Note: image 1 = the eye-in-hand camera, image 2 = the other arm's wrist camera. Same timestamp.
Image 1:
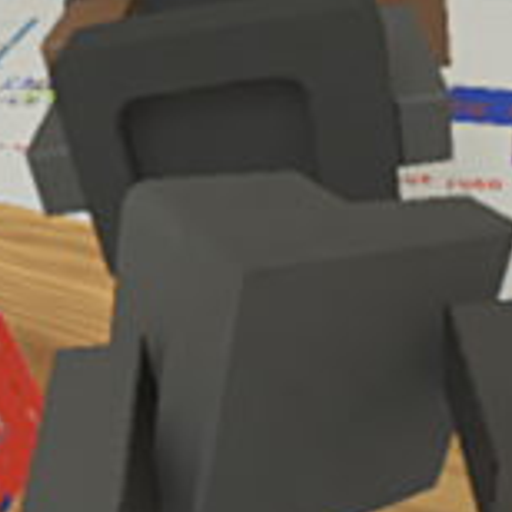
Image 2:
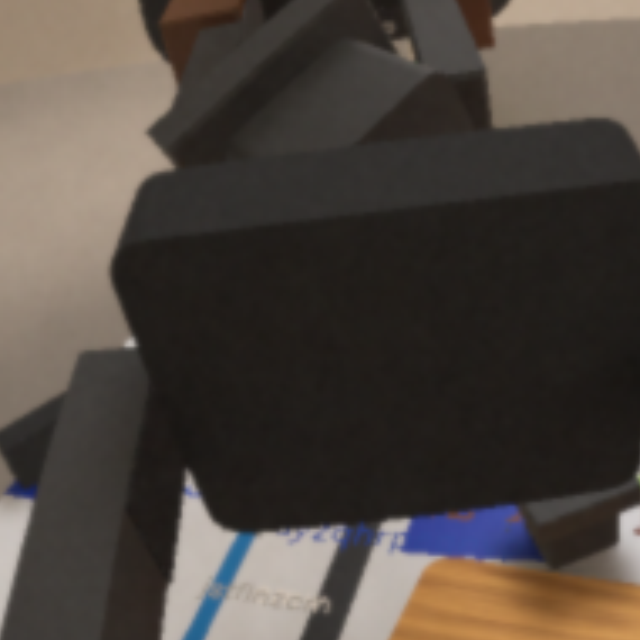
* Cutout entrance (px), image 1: [224, 174]
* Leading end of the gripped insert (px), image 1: [208, 272]
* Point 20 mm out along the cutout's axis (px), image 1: [219, 226]
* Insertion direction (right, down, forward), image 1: [-0.05, -0.54, 0.84]
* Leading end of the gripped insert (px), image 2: [411, 198]
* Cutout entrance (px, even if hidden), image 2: [420, 328]
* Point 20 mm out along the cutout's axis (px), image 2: [411, 250]
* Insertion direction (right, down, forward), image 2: [0.09, 0.55, -0.83]
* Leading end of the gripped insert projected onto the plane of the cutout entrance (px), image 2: [428, 324]
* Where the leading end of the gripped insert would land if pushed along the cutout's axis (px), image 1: [218, 172]
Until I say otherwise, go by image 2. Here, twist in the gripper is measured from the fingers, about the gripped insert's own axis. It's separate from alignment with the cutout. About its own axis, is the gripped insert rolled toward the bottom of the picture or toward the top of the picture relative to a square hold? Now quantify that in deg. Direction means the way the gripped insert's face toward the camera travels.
20 degrees down
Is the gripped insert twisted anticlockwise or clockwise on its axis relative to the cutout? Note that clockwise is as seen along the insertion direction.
Clockwise
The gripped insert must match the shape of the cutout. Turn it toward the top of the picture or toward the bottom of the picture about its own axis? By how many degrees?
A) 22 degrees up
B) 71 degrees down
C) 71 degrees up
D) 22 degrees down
A
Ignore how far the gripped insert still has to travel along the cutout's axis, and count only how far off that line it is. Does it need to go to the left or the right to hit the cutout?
left
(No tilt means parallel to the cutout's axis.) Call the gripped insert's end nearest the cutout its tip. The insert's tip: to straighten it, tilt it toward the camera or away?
Away, by 2°.
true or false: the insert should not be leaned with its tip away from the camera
false
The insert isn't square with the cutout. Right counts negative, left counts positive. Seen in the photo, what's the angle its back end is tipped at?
34°
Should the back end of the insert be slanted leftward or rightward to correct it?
It should be slanted rightward.
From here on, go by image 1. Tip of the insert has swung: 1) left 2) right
1
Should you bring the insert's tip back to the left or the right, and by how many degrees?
The right, 33°
